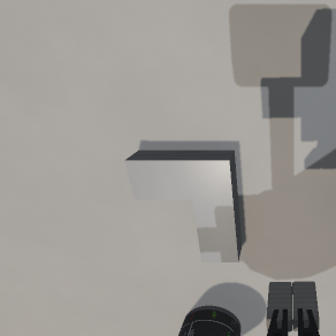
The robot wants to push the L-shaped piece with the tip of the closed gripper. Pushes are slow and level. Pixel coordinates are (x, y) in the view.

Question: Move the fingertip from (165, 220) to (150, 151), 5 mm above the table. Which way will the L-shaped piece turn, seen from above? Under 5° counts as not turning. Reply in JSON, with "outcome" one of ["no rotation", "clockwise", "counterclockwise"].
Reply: {"outcome": "clockwise"}
